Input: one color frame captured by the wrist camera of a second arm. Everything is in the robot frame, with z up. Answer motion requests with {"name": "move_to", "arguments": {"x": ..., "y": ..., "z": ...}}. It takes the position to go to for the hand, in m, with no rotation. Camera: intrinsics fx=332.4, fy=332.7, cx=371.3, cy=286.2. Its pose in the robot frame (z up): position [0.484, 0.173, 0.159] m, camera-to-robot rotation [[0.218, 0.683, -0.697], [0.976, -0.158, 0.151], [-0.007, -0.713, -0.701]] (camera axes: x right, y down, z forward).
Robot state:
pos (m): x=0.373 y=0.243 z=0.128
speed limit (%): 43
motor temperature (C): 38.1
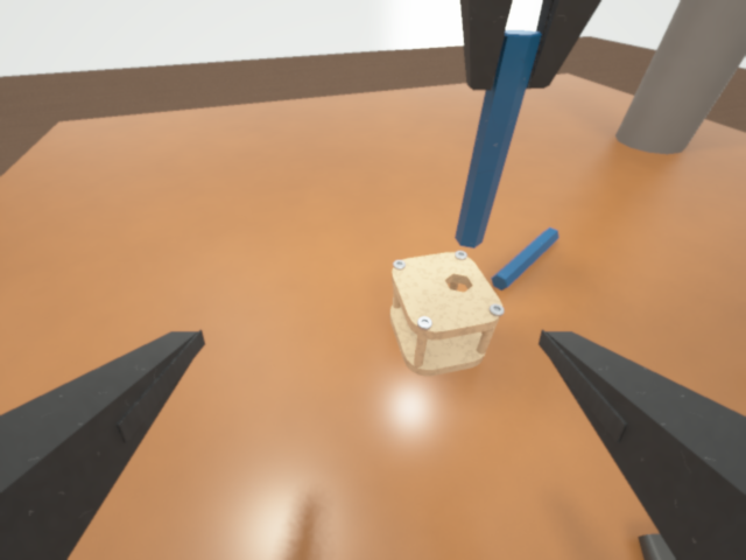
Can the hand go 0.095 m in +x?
{"name": "move_to", "arguments": {"x": 0.468, "y": 0.243, "z": 0.128}}
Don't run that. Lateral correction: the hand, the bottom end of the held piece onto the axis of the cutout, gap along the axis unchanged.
{"name": "move_to", "arguments": {"x": 0.373, "y": 0.243, "z": 0.128}}
